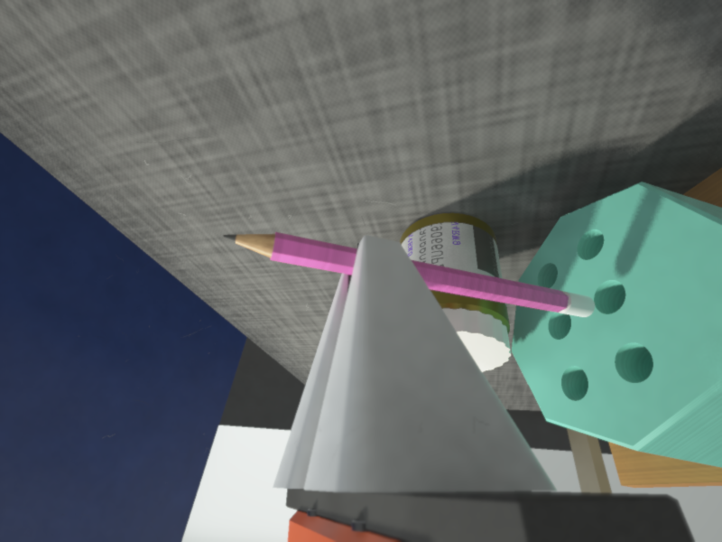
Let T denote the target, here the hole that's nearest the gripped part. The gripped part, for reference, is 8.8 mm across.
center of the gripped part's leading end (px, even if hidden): x=586, y=306
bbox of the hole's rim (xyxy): [593, 280, 625, 314]
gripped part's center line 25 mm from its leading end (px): x=537, y=297
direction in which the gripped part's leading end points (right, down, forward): [0.94, 0.18, 0.28]
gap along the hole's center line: 9.4 mm
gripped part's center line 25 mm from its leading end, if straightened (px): x=531, y=292

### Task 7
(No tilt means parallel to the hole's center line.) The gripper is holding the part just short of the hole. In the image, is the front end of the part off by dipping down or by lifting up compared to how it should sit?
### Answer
up

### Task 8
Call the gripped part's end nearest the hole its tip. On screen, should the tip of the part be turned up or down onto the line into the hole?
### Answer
down

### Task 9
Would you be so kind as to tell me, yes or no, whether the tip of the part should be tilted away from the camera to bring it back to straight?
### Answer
No

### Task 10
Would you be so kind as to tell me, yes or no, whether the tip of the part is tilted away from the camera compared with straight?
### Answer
Yes
